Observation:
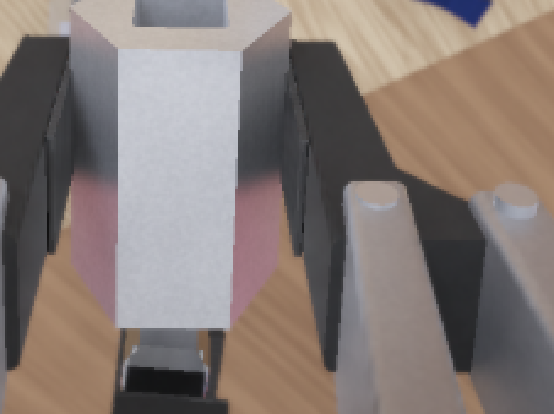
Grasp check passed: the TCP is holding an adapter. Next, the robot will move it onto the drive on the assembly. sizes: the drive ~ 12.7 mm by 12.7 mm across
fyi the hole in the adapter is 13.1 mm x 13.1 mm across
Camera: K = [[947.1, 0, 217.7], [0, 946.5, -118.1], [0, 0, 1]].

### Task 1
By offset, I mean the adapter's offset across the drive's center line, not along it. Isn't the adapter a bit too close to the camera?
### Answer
No
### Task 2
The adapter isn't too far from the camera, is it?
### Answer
Yes, it is.
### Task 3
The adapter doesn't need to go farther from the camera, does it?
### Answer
No, it doesn't.
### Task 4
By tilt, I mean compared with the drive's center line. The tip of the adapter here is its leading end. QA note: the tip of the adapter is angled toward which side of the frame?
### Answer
Right
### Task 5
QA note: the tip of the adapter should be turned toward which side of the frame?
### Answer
Left
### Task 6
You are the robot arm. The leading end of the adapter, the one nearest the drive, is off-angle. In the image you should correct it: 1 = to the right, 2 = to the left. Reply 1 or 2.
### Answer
2
